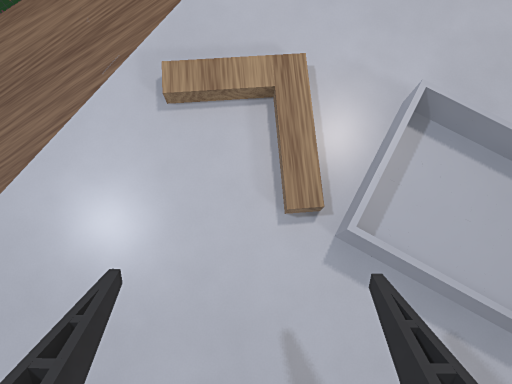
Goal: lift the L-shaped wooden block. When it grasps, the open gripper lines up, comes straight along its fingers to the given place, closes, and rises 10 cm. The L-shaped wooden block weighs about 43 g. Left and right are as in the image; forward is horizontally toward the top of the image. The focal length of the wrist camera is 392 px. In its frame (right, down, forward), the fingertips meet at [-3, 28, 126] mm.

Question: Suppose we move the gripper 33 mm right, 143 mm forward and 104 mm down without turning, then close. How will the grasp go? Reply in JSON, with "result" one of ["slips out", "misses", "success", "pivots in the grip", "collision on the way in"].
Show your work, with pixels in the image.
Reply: Open fingertips: [236, 59] and [356, 62]
Their height above the table: 25 mm
Way in: clear.
Between the pads: nothing. They close 9 mm short of it.
Answer: {"result": "misses"}
